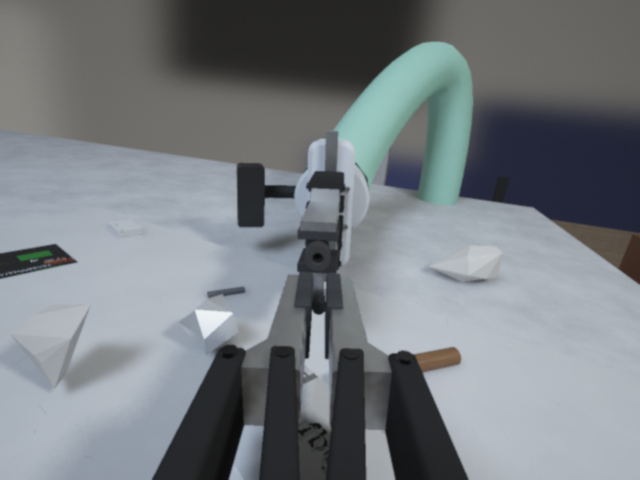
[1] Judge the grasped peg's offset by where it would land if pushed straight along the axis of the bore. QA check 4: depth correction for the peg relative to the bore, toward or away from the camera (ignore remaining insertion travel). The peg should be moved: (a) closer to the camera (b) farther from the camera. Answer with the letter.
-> a
